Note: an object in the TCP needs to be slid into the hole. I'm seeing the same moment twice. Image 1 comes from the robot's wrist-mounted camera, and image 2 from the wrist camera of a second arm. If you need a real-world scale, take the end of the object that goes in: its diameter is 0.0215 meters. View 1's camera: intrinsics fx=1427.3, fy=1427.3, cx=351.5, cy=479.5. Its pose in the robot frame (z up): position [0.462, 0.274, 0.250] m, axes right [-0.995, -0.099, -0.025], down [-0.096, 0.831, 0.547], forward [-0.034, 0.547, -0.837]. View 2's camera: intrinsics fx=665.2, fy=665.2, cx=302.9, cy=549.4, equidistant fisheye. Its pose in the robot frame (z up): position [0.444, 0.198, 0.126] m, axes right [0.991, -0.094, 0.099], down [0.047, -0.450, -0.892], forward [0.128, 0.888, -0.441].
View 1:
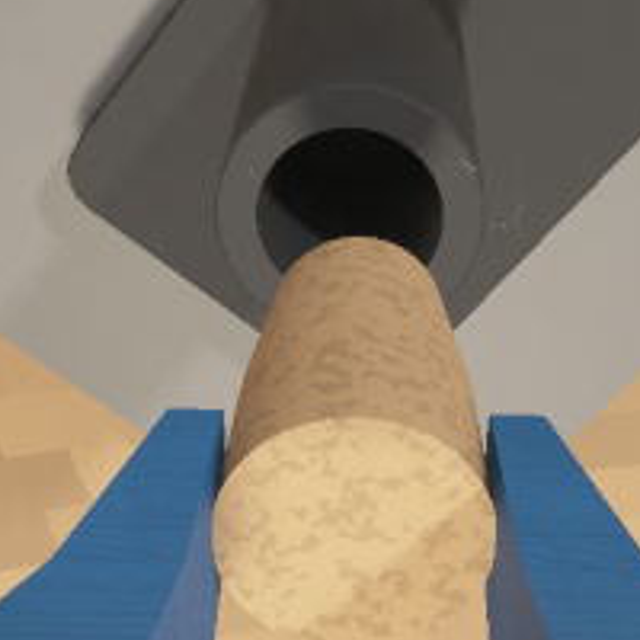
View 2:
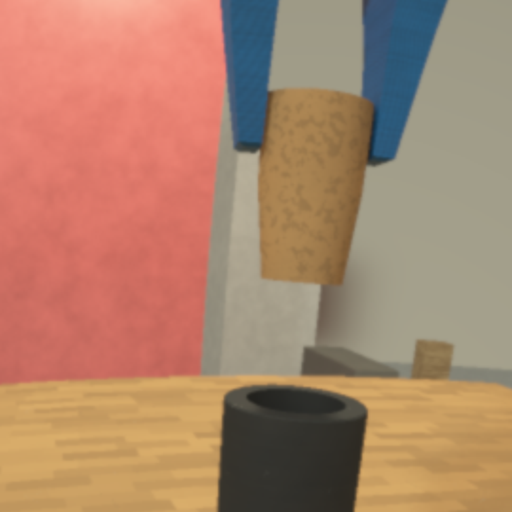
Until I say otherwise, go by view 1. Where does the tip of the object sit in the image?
(358,314)
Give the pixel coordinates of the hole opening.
(349,218)
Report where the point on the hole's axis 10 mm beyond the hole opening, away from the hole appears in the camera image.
(347,253)
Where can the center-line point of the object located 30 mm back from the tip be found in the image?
(355,476)
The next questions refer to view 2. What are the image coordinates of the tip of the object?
(301,280)
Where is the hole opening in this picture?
(296,400)
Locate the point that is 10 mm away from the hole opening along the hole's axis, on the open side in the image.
(300,356)
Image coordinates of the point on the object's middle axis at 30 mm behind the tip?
(314,142)
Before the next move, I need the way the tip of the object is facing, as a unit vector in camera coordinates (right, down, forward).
[-0.09, 0.90, 0.44]
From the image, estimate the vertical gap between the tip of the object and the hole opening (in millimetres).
26.5 mm
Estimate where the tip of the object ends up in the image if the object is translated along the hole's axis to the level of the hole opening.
(289,400)
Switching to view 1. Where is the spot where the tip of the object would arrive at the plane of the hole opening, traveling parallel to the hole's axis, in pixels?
(362,213)
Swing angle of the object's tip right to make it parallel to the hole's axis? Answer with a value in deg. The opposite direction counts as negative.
1
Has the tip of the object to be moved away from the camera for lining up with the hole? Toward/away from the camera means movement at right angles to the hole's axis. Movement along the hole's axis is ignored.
Yes
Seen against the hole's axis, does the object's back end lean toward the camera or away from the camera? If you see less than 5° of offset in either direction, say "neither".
neither
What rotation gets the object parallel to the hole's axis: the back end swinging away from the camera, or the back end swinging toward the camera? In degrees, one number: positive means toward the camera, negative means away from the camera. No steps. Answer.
0
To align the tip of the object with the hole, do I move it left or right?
Left
